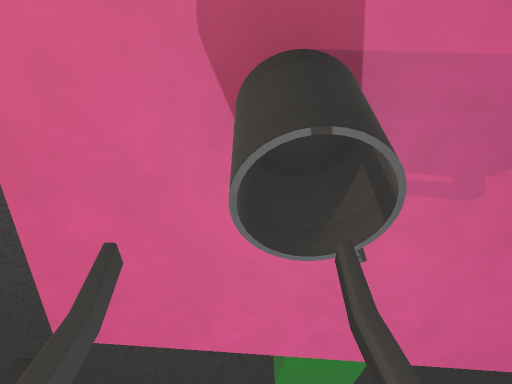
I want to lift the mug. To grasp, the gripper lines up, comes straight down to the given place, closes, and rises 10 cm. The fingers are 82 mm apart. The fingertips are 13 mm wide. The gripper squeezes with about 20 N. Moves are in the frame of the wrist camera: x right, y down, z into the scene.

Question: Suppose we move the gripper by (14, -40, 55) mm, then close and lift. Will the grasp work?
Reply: Yes

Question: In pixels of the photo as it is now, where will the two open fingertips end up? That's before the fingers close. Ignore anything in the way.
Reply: (184, 160) and (339, 159)

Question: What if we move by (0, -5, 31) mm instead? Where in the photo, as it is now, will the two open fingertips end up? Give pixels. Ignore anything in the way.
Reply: (144, 232) and (322, 230)

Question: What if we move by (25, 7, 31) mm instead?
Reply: (199, 258) and (376, 256)

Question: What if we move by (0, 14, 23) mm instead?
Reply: (139, 277) and (325, 275)

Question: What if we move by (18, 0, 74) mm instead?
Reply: (198, 232) and (339, 231)

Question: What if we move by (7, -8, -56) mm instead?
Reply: (57, 258) and (419, 255)

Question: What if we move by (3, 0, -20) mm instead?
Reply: (107, 264) and (360, 261)

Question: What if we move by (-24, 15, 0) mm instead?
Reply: (56, 292) and (273, 290)

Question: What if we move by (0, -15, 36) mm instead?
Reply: (148, 210) and (320, 208)
